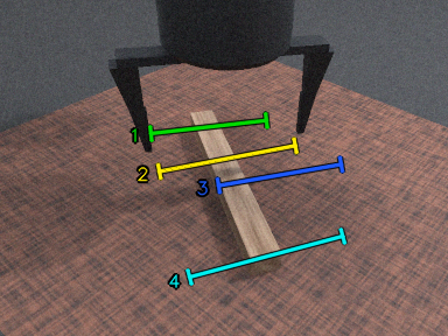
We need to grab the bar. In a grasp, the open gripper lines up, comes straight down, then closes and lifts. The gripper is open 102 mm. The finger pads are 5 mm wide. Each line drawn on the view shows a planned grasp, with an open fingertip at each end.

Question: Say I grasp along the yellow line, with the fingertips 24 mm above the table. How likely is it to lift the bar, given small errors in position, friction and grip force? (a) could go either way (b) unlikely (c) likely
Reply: b
